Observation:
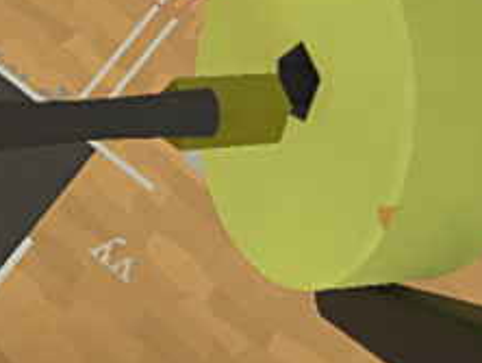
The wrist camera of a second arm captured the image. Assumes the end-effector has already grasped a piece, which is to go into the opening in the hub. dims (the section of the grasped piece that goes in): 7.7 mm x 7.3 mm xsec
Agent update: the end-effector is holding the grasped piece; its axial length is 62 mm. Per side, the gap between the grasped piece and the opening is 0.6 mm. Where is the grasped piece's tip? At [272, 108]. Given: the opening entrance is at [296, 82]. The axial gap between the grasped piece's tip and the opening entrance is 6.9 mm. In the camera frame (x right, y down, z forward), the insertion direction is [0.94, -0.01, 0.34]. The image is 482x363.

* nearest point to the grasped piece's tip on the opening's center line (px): [245, 82]
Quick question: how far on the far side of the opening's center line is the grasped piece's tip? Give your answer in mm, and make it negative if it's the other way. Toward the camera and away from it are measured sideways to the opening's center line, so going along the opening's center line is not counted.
-5.9
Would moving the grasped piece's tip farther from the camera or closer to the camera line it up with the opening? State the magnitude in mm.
5.9 mm farther
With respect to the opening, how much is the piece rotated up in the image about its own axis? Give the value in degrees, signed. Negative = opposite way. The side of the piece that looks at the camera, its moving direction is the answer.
0
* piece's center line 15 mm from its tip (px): [147, 116]
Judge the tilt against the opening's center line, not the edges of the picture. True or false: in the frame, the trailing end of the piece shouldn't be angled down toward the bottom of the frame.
True
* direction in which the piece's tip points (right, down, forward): [0.94, -0.05, 0.34]
